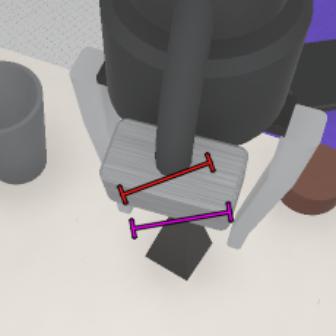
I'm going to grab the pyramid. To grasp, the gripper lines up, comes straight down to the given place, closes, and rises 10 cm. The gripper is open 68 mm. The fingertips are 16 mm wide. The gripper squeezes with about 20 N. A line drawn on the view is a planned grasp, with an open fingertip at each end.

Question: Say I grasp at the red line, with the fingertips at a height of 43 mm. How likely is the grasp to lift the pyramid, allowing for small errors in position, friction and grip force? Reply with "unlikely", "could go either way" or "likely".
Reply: unlikely
